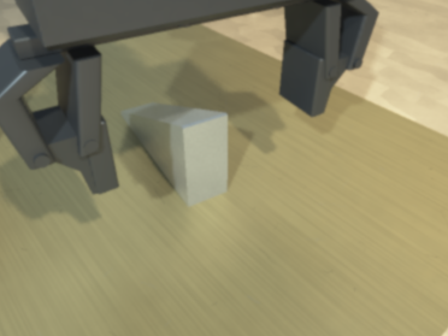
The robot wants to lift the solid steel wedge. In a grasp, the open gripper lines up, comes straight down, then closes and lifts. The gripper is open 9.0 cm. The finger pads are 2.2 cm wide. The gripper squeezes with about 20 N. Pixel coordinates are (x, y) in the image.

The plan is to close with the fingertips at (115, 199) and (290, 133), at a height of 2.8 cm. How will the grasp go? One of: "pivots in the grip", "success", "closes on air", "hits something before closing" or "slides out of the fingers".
success
